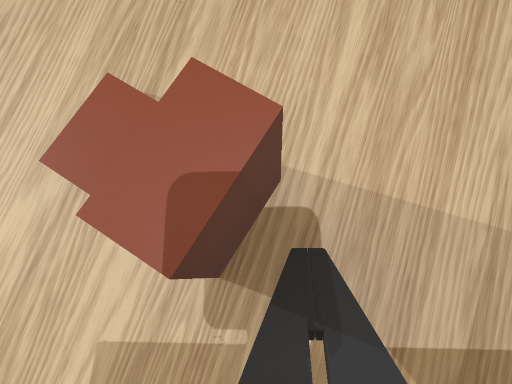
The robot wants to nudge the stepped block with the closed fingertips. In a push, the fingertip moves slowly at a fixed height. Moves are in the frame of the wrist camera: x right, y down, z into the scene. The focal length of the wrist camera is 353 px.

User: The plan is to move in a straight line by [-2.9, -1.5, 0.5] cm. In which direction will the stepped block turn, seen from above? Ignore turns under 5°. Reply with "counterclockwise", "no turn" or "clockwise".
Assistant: no turn
